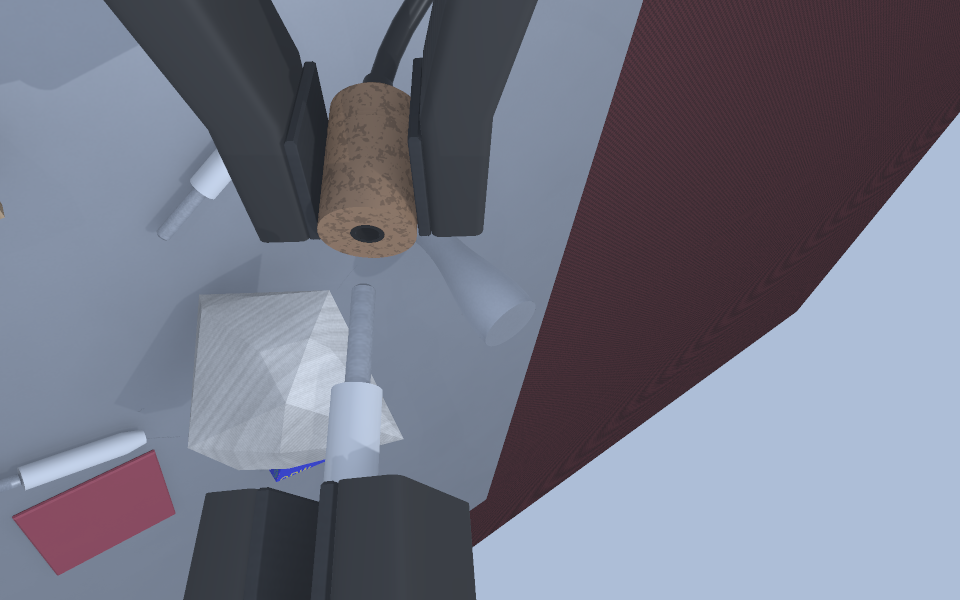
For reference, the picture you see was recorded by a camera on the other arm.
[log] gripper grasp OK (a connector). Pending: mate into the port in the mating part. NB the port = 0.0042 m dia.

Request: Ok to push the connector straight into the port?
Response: Yes. It's lined up and straight, so slide it straight in.

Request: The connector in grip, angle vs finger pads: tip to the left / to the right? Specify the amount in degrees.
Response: 0°

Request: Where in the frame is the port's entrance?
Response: (367, 233)

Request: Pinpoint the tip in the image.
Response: (364, 287)

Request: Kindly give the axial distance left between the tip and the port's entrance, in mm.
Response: 10.3

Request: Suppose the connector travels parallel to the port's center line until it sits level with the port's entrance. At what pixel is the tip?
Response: (367, 234)

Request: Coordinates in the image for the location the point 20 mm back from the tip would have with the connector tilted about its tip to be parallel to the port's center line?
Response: (356, 402)

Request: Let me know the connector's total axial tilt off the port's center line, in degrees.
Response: 0
